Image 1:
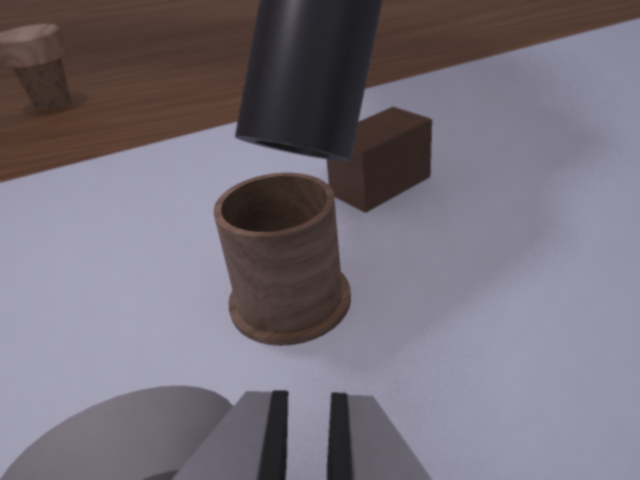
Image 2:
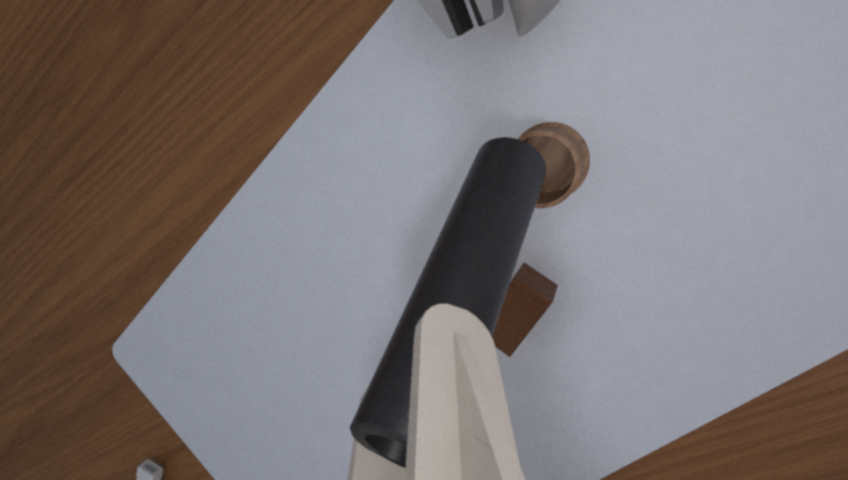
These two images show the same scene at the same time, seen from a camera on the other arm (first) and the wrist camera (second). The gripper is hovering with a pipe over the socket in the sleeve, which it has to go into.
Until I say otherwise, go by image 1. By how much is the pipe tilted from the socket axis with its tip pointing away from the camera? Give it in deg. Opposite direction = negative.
-29

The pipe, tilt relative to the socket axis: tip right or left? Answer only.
Left

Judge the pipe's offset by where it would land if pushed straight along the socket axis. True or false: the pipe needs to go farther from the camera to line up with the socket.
True
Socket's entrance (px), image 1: (273, 201)
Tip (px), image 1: (293, 149)
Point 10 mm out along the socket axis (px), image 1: (267, 161)
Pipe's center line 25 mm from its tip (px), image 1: (317, 22)
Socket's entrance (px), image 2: (539, 170)
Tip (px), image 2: (510, 165)
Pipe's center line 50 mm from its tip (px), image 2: (462, 285)
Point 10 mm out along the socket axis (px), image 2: (535, 173)
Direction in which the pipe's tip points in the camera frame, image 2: [0.36, -0.73, 0.58]
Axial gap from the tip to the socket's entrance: 14.8 mm
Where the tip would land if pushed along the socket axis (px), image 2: (518, 161)
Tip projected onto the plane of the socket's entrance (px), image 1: (301, 211)
